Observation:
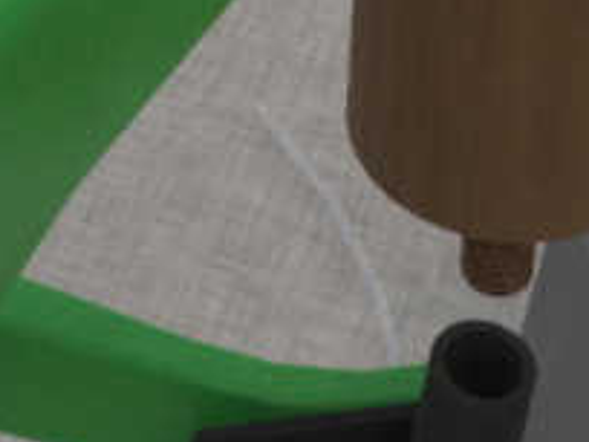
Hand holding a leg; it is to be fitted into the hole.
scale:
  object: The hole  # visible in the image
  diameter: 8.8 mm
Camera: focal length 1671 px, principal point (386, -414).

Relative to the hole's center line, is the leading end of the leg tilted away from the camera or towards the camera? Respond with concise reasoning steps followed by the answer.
If it were straight, the leg would be seen about 45° from end-on
It's seen about 40° from end-on
Its back end leans 45 - 40 = 5° towards the camera, so its leading end points away from the camera
So: Away
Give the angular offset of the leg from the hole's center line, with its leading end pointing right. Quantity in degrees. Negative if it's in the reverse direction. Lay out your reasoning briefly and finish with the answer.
Leading end at (497, 268)
30 mm back along its center line: (511, 53)
If it were straight, that would be at (547, 43)
The difference has a component of 32.2 px left
At about 10.35 px/mm, that's 32.2 / 10.35 = 3.1 mm
Its back end leans asin(3.1 / 30) = 6° that way, so its leading end points right
So: 6
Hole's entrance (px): (483, 364)
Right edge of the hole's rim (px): (522, 375)
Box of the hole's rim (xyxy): [443, 331, 523, 398]
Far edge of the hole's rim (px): (490, 332)
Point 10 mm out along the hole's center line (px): (498, 296)
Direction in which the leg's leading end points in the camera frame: [-0.02, 0.89, 0.46]
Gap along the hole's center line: 13.4 mm
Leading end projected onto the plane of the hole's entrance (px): (477, 359)
